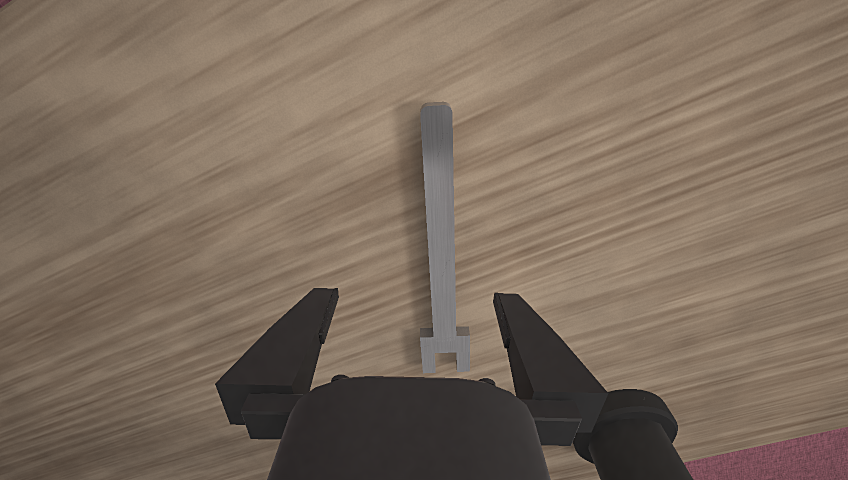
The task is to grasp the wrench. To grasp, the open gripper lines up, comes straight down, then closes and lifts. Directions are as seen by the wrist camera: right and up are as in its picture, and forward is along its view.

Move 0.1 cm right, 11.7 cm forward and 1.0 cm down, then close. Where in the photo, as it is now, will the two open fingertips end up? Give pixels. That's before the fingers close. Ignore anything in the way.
(378, 283) and (463, 286)

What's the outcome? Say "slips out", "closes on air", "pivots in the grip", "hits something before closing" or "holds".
holds
